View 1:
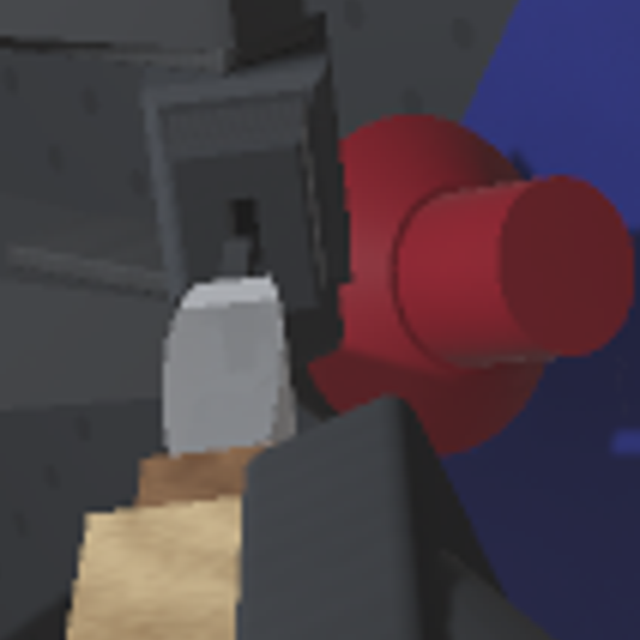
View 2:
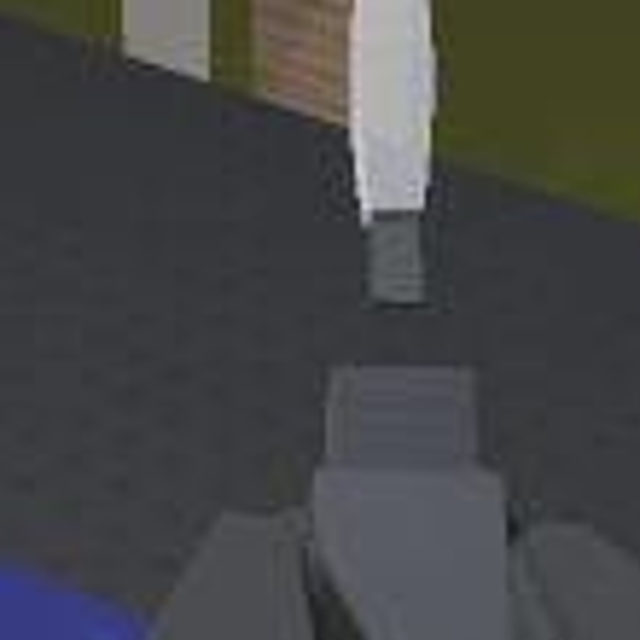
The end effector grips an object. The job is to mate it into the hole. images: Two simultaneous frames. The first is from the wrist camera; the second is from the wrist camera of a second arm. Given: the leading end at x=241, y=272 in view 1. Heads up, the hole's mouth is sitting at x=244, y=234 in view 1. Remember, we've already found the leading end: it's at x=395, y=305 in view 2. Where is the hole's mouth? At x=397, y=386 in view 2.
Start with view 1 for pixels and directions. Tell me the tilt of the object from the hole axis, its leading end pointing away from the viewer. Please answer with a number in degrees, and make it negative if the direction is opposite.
0
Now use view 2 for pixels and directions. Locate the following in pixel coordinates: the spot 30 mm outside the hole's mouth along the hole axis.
x=389, y=43
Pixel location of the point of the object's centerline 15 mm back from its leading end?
x=392, y=133
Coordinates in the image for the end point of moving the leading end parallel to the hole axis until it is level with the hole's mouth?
x=397, y=386
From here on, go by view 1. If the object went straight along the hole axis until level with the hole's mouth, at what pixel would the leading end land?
x=243, y=234
